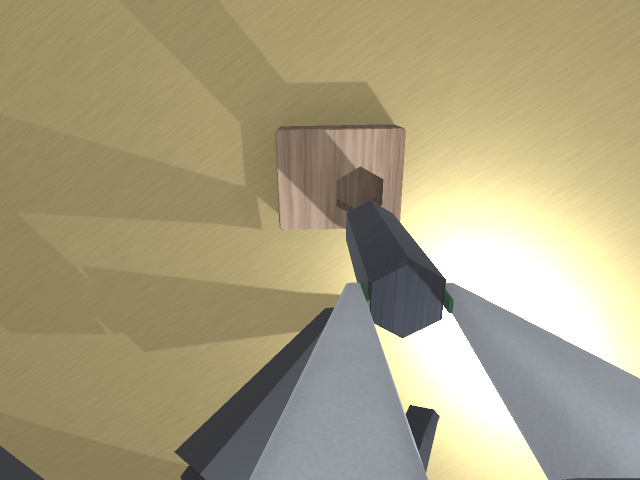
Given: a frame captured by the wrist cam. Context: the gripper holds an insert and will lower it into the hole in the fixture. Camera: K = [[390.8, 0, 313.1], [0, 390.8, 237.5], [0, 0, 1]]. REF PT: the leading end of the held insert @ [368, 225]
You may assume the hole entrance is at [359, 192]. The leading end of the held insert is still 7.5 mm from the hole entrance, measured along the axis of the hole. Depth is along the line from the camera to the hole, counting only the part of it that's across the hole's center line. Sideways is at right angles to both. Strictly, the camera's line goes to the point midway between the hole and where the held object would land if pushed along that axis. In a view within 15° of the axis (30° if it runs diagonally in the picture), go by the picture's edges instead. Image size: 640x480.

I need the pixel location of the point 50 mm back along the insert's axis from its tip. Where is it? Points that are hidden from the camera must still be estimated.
[382, 253]

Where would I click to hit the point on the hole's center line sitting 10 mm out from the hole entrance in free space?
[362, 197]

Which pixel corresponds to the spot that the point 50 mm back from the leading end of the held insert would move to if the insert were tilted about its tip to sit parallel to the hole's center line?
[384, 258]

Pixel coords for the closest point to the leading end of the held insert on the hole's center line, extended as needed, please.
[361, 196]

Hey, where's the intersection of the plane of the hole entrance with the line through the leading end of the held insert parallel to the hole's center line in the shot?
[367, 222]

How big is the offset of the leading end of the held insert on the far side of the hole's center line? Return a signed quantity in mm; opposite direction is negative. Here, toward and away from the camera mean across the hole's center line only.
19.0

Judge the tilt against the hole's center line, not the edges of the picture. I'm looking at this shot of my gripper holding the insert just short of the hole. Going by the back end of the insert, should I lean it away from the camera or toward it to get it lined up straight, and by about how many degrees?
Away from the camera, 2.9°

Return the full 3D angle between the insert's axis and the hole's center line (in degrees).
3.0 degrees
